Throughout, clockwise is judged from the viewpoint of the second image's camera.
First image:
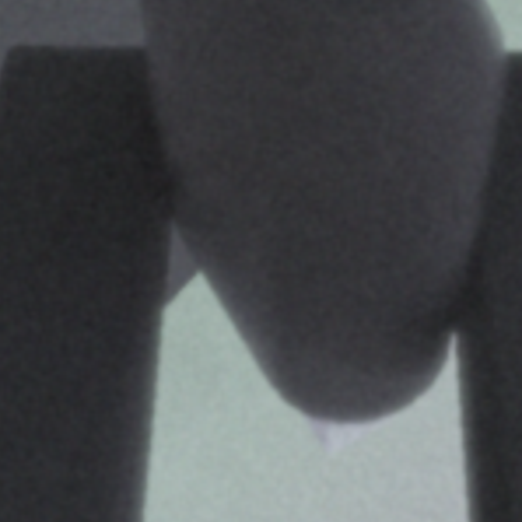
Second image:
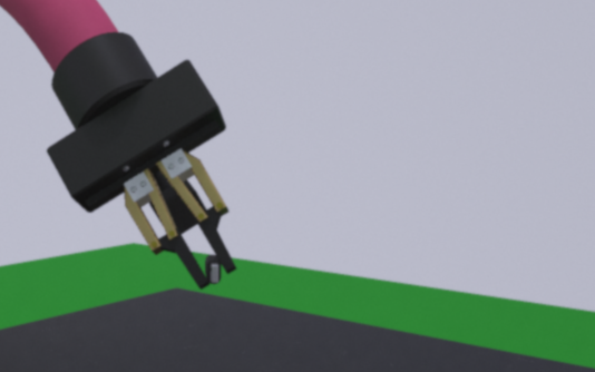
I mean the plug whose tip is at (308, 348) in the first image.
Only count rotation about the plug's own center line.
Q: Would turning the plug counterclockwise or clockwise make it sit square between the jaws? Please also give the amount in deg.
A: Counterclockwise, 31 degrees
